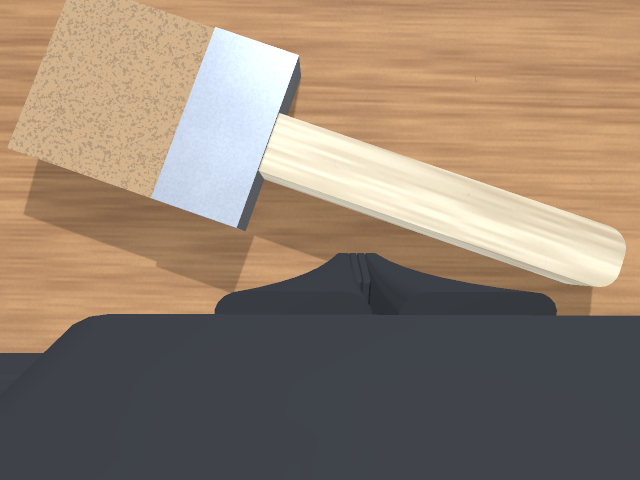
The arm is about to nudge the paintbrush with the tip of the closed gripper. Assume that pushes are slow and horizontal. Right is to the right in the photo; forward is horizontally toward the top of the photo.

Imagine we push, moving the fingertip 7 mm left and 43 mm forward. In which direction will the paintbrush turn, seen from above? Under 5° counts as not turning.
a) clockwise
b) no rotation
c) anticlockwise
c
